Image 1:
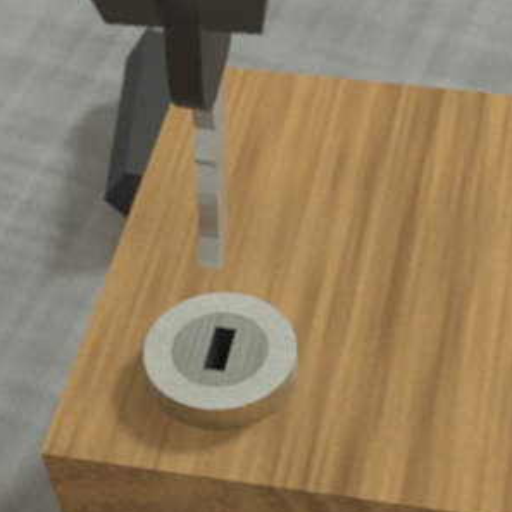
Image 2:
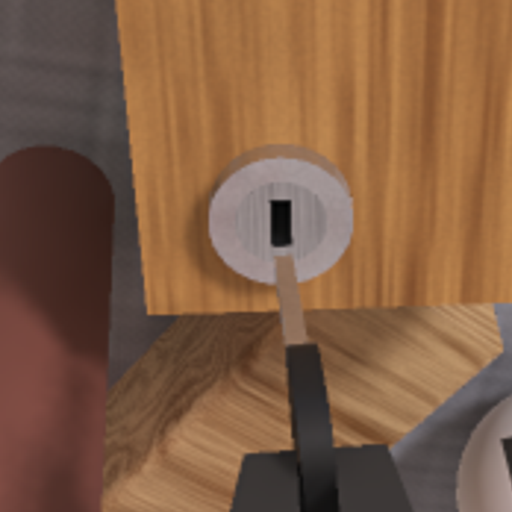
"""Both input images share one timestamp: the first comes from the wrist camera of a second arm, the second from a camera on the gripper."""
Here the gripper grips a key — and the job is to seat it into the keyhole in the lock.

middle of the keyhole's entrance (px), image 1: (220, 348)
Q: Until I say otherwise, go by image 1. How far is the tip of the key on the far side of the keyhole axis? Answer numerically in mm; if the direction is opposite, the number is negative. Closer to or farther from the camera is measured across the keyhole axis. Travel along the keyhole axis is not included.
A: 1.5
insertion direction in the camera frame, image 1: [0.03, 0.52, 0.85]
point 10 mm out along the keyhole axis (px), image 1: (213, 294)
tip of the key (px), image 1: (213, 261)
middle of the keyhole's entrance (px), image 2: (281, 223)
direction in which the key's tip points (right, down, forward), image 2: [-0.12, -0.54, 0.83]
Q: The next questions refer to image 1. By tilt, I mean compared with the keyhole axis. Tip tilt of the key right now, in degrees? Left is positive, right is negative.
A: +3°
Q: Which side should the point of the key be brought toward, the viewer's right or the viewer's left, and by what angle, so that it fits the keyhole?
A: The viewer's right, 3°
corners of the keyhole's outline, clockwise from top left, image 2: (269, 199), (291, 199), (292, 246), (271, 246)
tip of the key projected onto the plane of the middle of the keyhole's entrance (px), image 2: (280, 213)
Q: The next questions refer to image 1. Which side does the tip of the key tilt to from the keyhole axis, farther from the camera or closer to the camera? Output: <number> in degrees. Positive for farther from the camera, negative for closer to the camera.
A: 1
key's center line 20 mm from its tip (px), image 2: (297, 357)
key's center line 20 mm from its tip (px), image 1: (208, 125)
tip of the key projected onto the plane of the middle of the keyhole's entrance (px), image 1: (222, 340)
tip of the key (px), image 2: (283, 266)
